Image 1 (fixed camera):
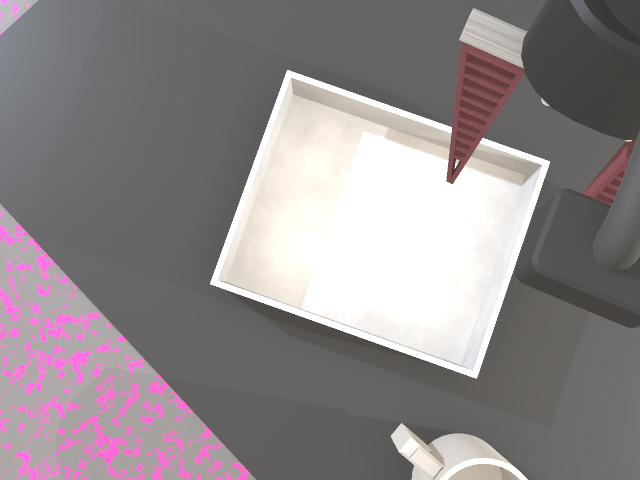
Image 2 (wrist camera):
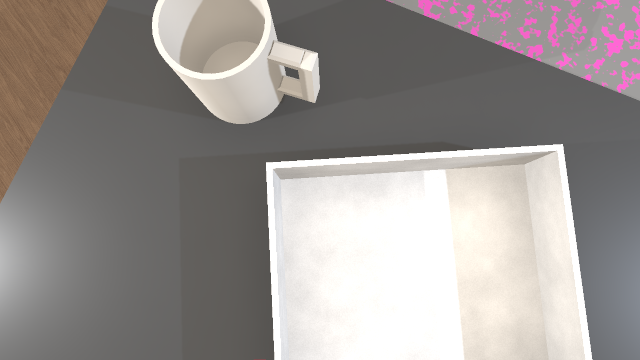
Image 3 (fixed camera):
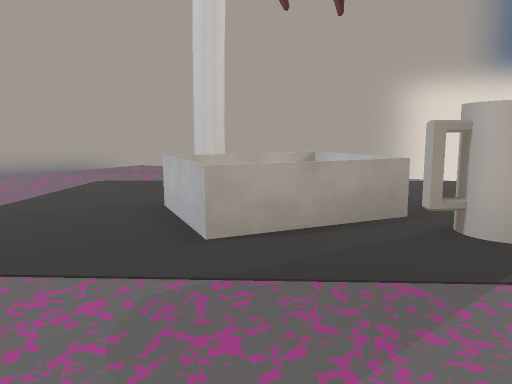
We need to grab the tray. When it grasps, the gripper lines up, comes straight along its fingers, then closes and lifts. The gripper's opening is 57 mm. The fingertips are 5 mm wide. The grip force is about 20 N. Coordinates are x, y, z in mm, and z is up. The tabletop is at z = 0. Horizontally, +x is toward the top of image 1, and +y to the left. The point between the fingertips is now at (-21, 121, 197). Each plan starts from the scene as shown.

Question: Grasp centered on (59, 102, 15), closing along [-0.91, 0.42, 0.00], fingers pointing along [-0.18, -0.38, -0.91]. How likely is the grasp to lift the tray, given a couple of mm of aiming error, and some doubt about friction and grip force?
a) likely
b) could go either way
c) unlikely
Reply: a

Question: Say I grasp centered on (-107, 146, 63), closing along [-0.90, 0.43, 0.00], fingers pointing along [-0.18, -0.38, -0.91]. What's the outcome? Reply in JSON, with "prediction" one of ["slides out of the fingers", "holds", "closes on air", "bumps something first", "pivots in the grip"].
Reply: {"prediction": "closes on air"}

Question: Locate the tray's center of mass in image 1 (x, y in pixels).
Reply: (377, 226)

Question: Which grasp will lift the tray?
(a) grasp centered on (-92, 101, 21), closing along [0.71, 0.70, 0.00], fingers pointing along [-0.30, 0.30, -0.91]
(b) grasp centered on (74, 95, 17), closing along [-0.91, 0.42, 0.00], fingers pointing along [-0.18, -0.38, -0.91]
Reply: (a)

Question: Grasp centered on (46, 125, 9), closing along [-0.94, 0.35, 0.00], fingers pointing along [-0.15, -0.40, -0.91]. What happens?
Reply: It's held firmly, and lifts cleanly.

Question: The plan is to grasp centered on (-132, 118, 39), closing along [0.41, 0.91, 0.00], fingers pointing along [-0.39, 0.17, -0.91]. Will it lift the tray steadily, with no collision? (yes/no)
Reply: no
